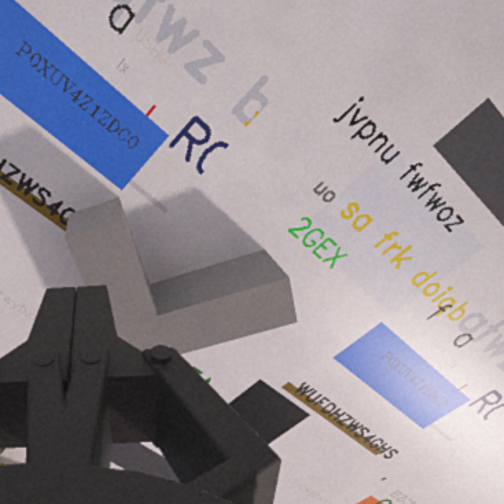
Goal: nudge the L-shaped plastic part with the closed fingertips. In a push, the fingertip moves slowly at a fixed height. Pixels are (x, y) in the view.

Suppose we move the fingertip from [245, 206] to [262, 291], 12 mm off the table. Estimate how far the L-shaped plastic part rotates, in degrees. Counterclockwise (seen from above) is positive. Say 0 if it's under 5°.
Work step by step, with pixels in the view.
In the view, it goes mostly down.
The center of mass is at [164, 292].
The push's line passes right of the center of mass.
Pushing down, right of the center of mass, turns it clockwise.
Answer: -22
